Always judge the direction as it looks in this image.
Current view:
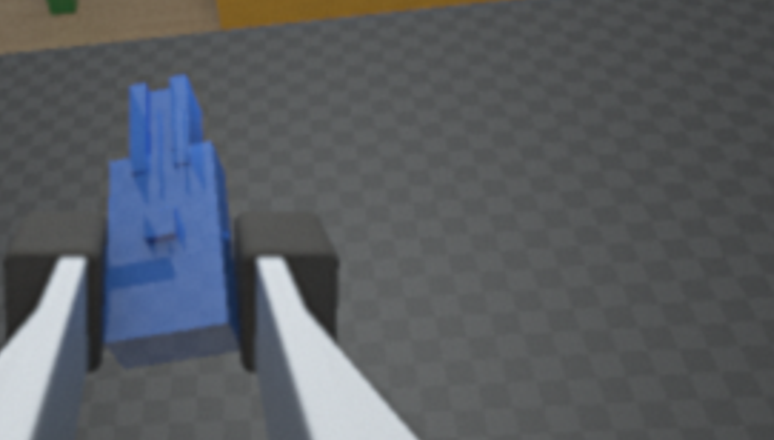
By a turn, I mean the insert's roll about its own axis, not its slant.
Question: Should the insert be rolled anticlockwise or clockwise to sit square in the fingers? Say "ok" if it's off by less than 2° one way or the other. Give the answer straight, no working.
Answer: clockwise

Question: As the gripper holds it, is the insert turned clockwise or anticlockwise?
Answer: anticlockwise
